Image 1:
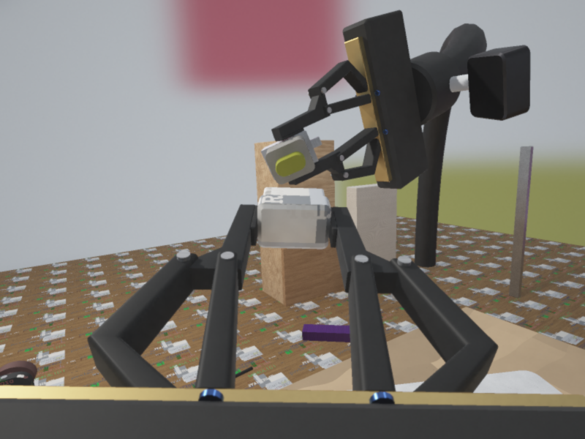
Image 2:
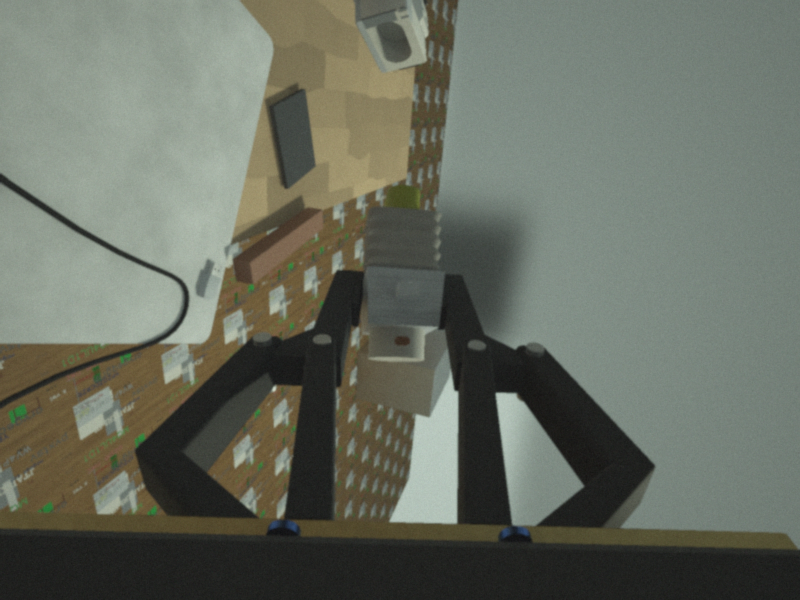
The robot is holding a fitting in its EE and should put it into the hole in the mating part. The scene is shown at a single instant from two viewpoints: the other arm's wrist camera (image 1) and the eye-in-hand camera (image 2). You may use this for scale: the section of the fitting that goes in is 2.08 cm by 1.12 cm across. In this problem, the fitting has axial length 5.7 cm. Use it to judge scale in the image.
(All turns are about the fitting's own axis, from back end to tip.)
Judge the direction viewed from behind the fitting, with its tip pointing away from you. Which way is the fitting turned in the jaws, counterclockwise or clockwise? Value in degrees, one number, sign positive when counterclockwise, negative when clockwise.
-6

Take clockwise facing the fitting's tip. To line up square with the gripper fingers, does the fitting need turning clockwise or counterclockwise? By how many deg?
clockwise, 6°

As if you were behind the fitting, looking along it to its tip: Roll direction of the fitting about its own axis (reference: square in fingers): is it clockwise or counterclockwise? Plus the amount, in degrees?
clockwise, 6°

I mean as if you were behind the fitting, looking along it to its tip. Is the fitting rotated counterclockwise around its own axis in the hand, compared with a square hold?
no
